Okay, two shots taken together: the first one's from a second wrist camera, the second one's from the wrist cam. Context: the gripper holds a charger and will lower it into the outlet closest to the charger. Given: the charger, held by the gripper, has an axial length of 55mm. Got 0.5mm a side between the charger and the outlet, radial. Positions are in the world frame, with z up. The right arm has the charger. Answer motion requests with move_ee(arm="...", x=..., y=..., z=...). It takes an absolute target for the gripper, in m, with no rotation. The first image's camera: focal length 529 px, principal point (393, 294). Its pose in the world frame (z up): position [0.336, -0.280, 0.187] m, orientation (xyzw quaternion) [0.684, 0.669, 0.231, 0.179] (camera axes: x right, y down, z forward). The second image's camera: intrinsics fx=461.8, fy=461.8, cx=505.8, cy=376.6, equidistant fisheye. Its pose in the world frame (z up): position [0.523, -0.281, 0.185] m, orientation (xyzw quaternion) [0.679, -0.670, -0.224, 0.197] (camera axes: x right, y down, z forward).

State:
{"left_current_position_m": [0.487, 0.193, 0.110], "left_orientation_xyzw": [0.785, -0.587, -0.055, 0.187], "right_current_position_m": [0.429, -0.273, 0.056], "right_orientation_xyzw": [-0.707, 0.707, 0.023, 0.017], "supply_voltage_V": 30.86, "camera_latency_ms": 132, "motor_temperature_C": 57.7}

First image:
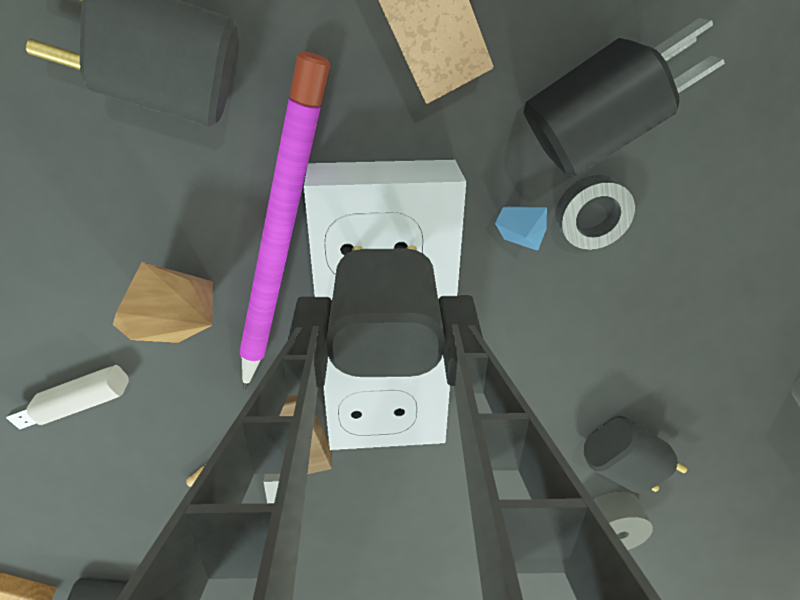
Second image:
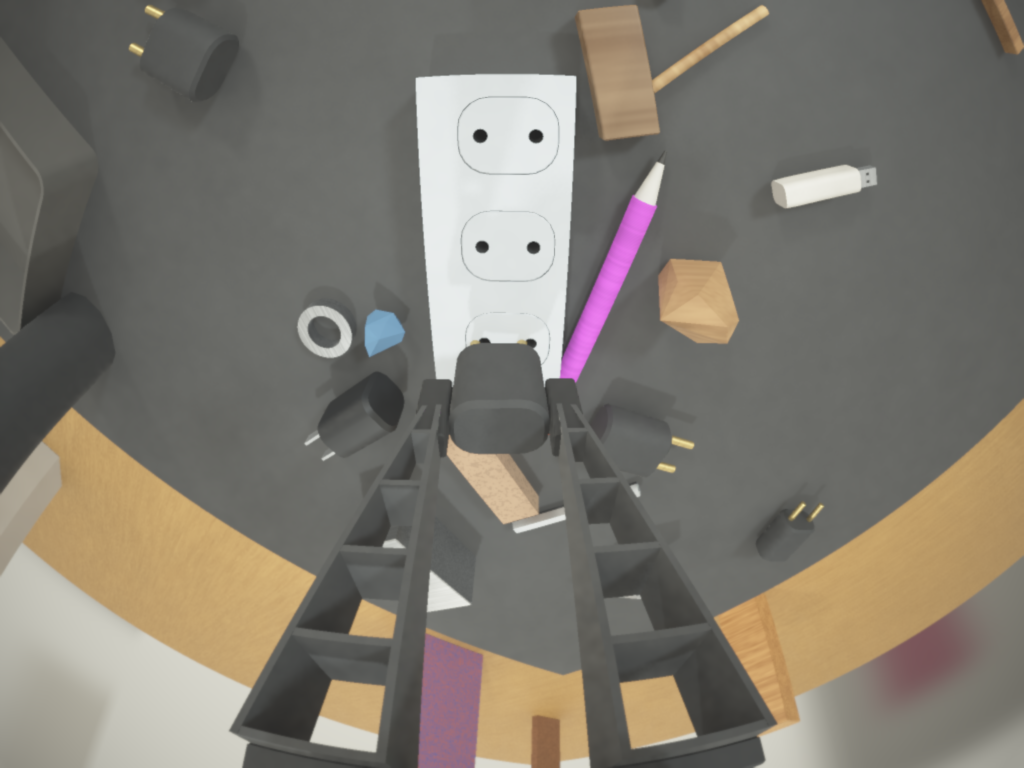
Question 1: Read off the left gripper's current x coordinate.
0.487 m
